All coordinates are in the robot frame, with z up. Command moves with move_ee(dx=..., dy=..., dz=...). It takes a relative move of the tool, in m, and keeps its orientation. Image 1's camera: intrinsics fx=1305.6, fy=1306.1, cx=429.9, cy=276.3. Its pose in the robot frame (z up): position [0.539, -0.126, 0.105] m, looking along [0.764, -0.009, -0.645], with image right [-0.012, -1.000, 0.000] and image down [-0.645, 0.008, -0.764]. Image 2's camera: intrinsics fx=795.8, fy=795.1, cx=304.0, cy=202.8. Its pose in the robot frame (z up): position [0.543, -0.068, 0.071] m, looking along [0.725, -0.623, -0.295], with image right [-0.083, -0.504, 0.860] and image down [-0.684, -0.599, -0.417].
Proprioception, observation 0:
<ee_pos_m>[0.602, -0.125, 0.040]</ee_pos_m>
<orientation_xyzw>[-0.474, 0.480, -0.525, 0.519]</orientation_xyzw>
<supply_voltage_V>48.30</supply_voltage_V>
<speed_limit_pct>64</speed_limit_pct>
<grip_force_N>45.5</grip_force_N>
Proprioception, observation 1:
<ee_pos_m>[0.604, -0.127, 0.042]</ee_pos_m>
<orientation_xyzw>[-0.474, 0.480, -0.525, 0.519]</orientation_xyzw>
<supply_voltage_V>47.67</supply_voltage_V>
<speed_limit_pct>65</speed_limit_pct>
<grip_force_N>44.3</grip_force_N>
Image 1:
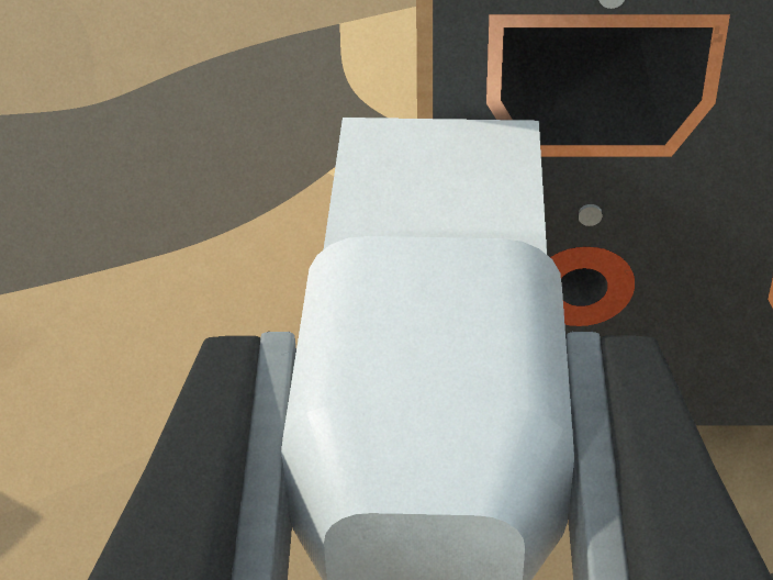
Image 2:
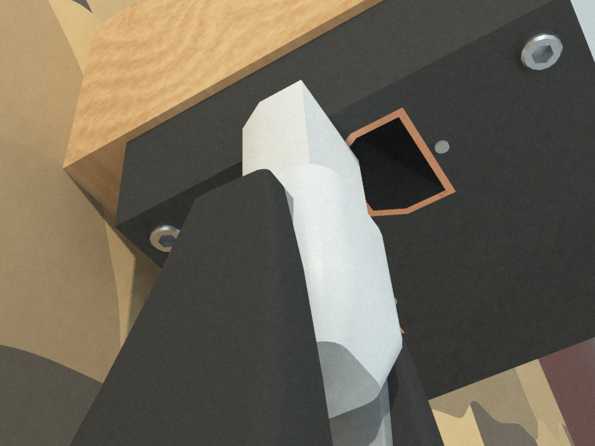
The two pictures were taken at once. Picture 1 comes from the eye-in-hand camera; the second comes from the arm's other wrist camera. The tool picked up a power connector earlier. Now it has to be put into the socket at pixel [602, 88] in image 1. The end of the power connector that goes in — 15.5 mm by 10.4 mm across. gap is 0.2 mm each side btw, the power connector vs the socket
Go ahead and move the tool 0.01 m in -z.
move_ee(dx=0.000, dy=0.000, dz=-0.010)
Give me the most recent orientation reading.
[-0.474, 0.480, -0.525, 0.519]
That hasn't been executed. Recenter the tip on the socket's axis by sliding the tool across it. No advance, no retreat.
move_ee(dx=0.000, dy=-0.013, dz=0.008)
